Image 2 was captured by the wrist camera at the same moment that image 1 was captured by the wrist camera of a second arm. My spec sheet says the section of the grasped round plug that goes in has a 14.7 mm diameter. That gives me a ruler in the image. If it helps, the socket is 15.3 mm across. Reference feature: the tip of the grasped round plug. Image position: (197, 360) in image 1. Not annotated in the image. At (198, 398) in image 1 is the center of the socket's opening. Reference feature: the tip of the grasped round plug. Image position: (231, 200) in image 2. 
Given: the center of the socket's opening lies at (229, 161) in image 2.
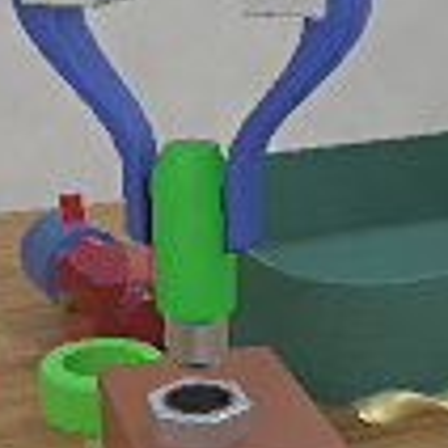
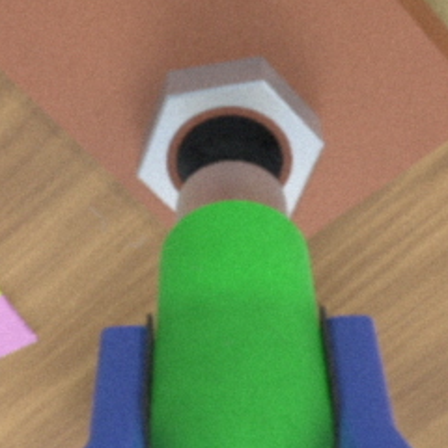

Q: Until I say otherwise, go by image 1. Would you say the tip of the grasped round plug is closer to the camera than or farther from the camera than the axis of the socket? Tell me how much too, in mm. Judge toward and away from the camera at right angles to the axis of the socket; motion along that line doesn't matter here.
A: 0 mm

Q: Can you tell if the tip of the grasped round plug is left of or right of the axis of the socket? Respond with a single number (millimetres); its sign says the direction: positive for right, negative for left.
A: 0

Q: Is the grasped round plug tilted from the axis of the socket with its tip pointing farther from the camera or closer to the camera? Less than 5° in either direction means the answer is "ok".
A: ok
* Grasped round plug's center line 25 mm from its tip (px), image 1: (194, 259)
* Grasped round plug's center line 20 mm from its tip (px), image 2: (235, 293)
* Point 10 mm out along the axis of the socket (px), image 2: (231, 200)
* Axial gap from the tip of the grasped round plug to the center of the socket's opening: 10 mm
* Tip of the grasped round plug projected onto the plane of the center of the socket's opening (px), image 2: (229, 161)
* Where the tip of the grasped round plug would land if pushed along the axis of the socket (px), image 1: (198, 398)
